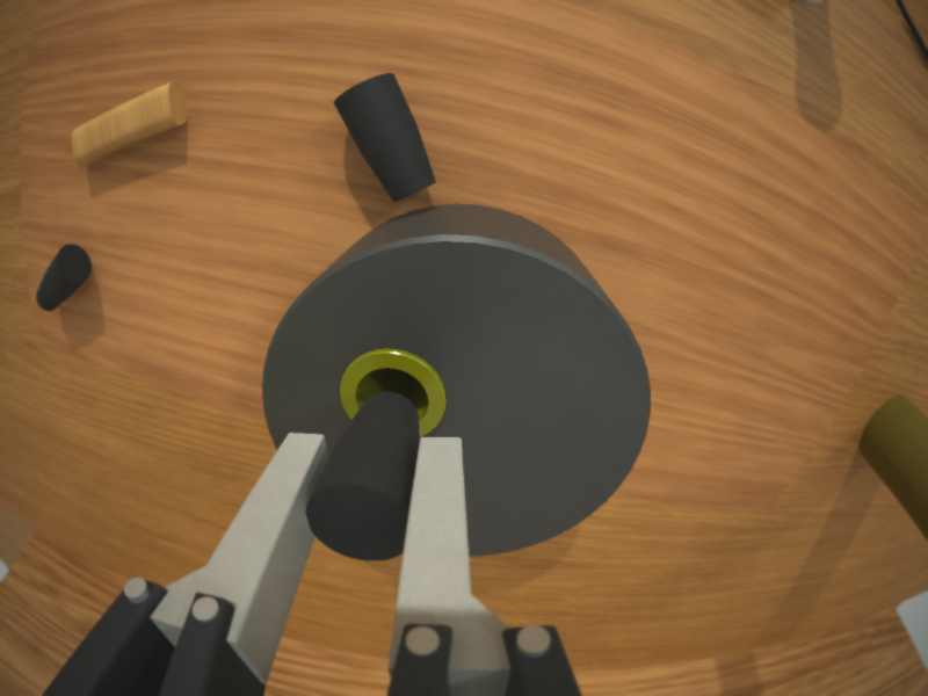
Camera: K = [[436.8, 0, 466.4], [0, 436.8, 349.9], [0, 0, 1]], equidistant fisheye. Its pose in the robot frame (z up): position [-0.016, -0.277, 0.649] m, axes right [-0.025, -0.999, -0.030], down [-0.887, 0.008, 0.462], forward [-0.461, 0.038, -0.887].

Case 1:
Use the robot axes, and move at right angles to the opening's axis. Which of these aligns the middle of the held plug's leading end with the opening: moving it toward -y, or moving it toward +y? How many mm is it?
+y, 1.2 mm
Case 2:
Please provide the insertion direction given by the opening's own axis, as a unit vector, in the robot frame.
[0.00, 0.00, -1.00]
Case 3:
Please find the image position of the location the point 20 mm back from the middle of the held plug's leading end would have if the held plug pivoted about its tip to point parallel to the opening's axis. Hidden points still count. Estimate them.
(375,462)
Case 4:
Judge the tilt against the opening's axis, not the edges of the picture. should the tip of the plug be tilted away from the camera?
no
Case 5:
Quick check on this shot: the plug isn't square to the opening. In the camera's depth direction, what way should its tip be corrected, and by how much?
Toward the camera, 4°
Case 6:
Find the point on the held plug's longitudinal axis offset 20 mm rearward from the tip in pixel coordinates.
(377,459)
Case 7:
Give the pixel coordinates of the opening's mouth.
(391,400)
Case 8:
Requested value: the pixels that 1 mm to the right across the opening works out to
3.2
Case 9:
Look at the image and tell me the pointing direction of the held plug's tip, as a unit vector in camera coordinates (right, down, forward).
[0.00, -0.40, 0.92]
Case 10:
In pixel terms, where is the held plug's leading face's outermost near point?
(396,393)
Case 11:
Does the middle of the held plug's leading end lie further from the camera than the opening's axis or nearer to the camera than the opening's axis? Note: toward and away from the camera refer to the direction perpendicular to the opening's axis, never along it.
Nearer
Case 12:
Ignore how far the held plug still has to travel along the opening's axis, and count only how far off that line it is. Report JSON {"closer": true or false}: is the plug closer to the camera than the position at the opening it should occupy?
{"closer": true}
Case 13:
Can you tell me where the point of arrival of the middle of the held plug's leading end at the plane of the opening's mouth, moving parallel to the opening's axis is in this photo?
(395,398)
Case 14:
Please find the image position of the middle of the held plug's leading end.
(389,417)
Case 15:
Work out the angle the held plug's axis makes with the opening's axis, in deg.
4°
